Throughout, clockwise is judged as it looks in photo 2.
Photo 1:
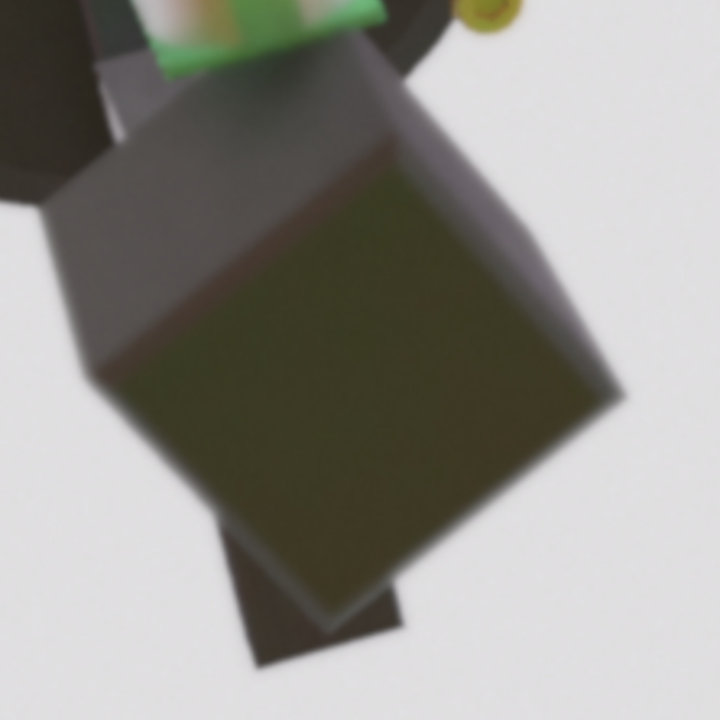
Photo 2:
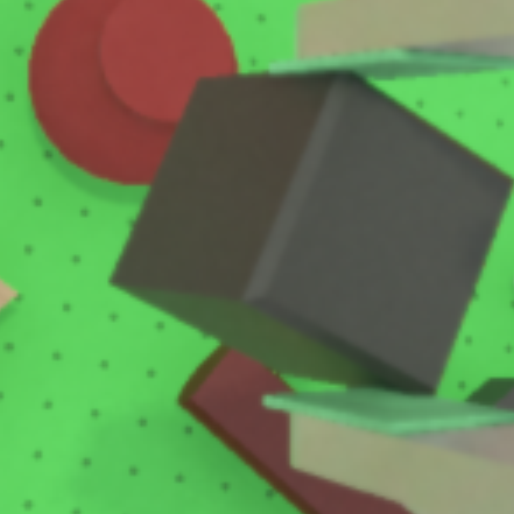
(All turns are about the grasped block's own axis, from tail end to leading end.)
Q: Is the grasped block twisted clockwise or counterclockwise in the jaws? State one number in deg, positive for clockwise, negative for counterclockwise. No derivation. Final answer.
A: 26
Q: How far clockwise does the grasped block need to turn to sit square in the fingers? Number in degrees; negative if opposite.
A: -26
